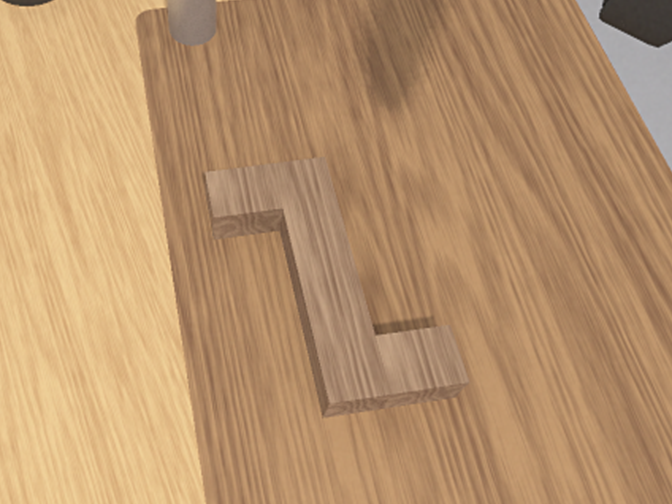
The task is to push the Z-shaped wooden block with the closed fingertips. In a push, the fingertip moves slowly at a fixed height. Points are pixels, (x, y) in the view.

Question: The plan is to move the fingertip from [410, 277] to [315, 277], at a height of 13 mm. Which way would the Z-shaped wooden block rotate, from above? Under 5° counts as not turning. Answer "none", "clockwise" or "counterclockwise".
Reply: none
